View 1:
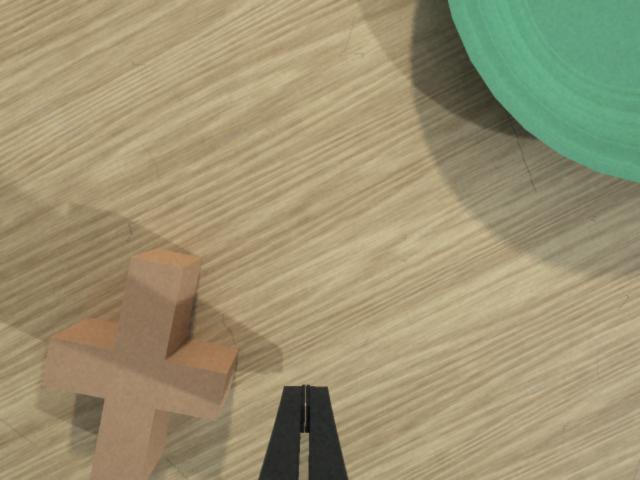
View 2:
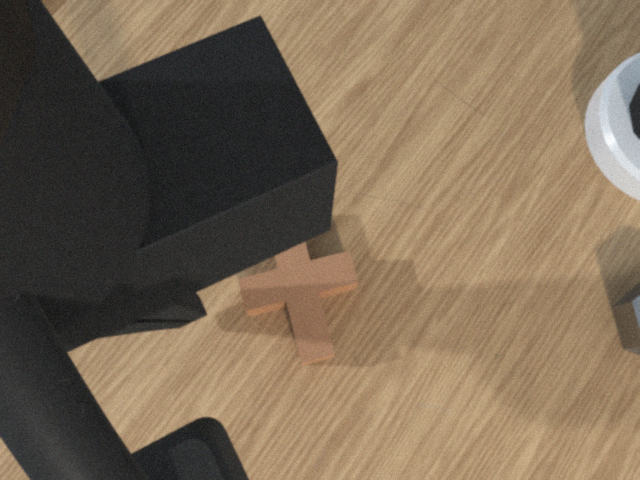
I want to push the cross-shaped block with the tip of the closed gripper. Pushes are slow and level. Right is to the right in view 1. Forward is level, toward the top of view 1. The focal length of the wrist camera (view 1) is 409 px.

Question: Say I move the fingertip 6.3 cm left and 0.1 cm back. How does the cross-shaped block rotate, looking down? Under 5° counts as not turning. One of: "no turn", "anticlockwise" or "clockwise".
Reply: clockwise

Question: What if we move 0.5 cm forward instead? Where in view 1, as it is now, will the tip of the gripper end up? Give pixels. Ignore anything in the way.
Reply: [305, 382]

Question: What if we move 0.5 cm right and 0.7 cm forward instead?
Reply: [321, 377]

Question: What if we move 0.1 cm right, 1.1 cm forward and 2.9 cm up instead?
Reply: [306, 409]
